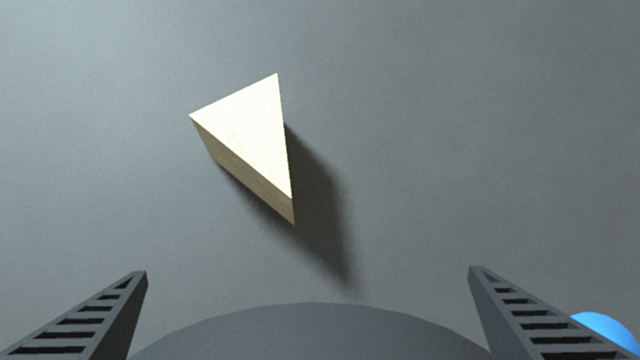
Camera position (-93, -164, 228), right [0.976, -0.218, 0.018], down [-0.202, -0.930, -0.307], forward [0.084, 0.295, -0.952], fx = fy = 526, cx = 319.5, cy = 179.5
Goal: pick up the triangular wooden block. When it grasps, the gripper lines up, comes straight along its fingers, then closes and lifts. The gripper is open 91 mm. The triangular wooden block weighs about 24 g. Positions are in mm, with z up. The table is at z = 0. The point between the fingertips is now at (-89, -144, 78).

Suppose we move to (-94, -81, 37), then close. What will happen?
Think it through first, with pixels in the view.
Open fingertips: (147, 135) and (379, 133)
Their height above the table: 37 mm
Way in: clear.
The fingers overlap it by 13 mm from their tips.
Width at the pads: 25 mm
Once gripped, the pads press on it about 20° from head-on.
Weight: about 24 g
Center of mass: (257, 148)
The pads can hold that.
Answer: It's held firmly, and lifts cleanly.
